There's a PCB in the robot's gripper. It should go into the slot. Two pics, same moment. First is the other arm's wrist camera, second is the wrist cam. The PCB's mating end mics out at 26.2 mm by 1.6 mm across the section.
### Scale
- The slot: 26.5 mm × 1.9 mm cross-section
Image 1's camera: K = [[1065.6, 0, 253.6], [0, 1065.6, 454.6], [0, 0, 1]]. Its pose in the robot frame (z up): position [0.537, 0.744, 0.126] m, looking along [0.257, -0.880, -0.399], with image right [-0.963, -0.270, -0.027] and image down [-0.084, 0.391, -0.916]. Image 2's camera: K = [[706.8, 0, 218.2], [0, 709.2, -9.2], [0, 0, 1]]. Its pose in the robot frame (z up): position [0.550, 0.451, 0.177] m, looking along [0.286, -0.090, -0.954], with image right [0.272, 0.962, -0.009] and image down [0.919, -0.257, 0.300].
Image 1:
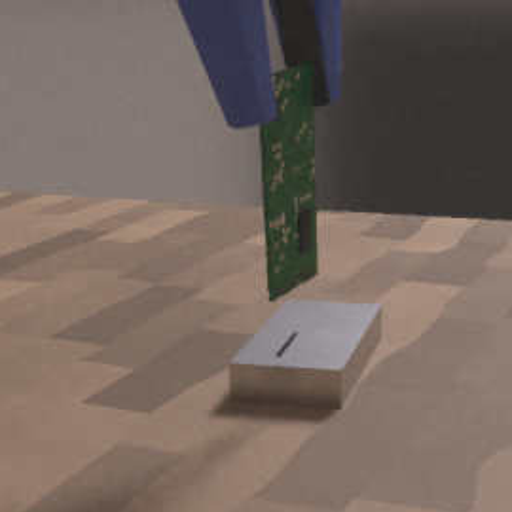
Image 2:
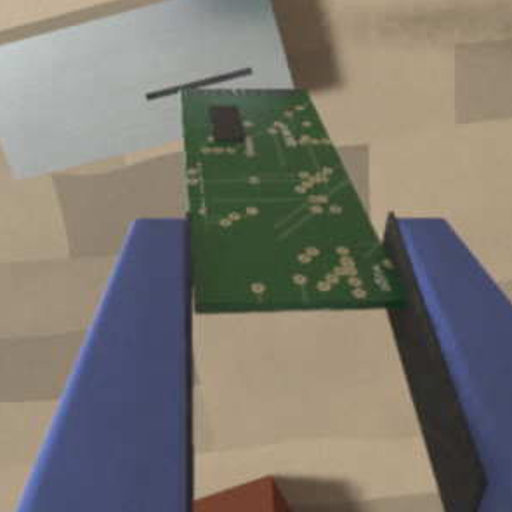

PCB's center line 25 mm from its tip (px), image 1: (290, 206)
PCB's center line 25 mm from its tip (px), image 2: (259, 151)
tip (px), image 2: (243, 92)
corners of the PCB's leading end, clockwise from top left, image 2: (179, 88), (305, 88), (305, 95), (179, 95)
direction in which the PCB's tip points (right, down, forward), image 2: [-0.08, -0.28, 0.96]
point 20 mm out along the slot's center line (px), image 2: (195, 124)
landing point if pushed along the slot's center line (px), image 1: (294, 356)
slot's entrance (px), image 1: (287, 344)
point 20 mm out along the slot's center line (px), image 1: (286, 283)
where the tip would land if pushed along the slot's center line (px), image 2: (240, 51)
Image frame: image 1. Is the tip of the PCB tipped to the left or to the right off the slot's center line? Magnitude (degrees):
1° right
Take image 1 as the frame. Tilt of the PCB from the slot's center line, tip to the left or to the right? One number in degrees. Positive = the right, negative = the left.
1
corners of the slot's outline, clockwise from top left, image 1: (294, 332), (299, 332), (279, 357), (274, 356)
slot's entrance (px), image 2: (198, 84)
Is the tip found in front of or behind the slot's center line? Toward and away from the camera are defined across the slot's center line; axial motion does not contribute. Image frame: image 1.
in front
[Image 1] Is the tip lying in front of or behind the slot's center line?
in front
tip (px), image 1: (293, 288)
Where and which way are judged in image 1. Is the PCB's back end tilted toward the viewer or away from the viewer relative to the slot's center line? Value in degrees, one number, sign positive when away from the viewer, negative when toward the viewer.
-5
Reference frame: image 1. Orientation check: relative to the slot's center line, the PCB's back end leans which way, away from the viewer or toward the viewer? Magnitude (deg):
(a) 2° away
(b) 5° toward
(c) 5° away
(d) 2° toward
b
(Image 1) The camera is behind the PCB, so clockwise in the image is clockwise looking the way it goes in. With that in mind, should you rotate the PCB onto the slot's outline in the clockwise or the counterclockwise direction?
Rotate it in the counterclockwise direction.
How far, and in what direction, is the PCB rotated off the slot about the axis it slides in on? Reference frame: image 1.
18 degrees clockwise
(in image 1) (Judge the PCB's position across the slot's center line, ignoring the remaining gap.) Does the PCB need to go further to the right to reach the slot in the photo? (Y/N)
N
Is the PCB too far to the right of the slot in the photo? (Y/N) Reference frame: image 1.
Y
